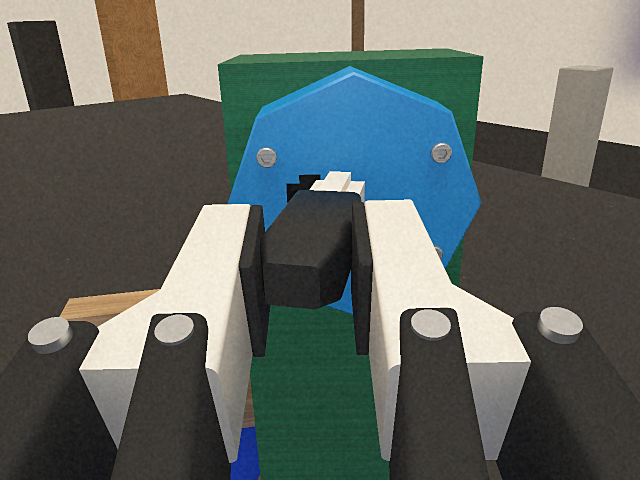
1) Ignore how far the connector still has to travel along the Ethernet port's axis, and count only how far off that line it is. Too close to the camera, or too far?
Too close.

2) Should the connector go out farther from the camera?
Yes

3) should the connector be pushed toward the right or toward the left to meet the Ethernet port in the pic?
toward the left

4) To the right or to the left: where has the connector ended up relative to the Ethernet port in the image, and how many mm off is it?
To the right, 7.5 mm

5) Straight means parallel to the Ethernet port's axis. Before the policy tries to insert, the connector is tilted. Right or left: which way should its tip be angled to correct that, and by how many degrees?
Left, 12.2 degrees

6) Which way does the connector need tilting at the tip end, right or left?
Left

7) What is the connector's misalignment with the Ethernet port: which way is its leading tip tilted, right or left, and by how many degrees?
Right, 12.2 degrees
